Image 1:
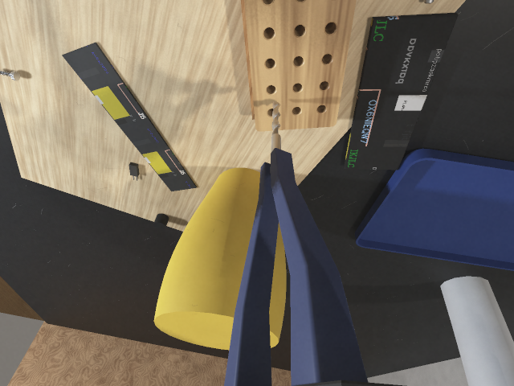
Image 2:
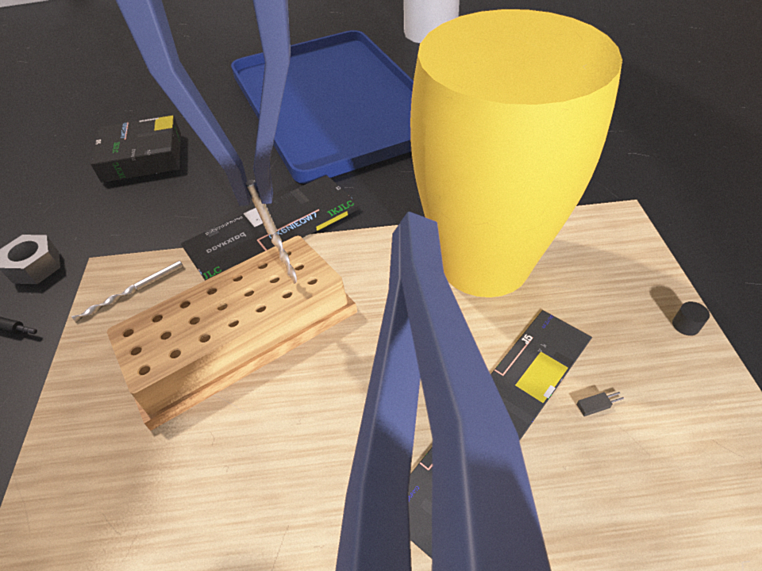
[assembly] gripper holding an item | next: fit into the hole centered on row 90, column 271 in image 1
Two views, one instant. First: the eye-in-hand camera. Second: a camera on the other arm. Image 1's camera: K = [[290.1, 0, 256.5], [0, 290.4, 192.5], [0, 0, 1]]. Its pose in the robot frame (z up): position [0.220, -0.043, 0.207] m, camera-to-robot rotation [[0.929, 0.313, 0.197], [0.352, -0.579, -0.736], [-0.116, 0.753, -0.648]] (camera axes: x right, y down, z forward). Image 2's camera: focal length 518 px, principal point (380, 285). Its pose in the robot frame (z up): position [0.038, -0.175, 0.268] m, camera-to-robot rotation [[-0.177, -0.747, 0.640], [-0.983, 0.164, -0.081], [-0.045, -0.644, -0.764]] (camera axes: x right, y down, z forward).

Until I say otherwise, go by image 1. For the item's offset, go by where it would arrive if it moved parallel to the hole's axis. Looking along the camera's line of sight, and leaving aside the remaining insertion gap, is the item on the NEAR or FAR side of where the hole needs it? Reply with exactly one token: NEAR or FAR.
FAR

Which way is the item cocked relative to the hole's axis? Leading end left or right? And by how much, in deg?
3° right

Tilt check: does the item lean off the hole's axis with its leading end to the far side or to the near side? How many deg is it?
6° to the far side

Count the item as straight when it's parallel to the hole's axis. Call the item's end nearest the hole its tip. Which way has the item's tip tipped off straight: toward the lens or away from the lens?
Away from the lens, by 6°.

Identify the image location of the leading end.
(276, 103)

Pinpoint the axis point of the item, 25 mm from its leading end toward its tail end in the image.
(276, 122)

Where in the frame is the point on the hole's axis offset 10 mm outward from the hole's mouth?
(272, 98)

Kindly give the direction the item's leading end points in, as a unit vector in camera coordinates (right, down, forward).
[0.06, -0.68, 0.73]

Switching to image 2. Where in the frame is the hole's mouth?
(286, 294)

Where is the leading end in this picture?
(294, 280)

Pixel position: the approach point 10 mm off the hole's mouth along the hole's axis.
(282, 282)

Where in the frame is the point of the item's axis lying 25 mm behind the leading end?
(282, 252)

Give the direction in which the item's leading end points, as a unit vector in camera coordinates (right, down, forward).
[0.16, 0.63, 0.76]

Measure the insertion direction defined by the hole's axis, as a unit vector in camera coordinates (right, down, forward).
[0.12, 0.72, 0.68]

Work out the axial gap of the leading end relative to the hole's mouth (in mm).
3.8

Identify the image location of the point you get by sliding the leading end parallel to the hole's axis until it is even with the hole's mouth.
(296, 285)

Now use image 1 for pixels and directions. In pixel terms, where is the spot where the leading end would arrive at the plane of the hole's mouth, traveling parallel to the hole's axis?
(276, 100)
